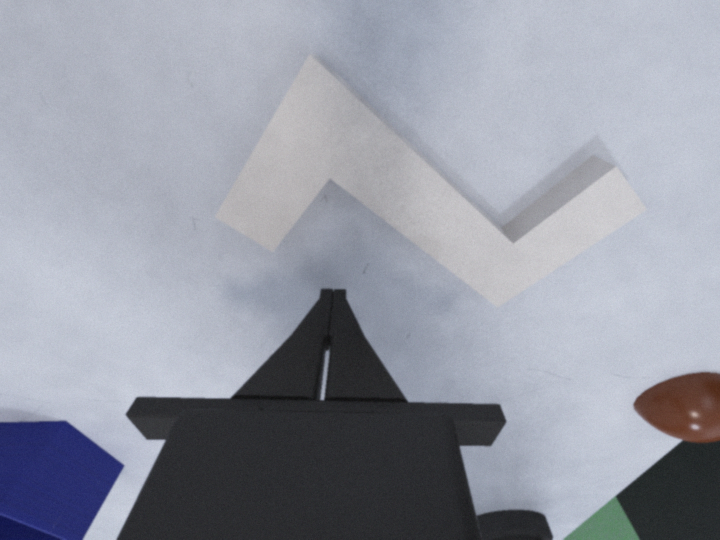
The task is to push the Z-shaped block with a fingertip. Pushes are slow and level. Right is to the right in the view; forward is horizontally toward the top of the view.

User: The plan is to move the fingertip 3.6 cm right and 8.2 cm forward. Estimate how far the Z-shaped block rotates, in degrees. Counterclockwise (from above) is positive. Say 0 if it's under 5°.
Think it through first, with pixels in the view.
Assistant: The push goes from (334, 296) to (447, 76).
In the view, it goes mostly up.
The center of mass is at (424, 205).
The push's line passes left of the center of mass.
Pushing up, left of the center of mass, turns it clockwise.
Answer: -35
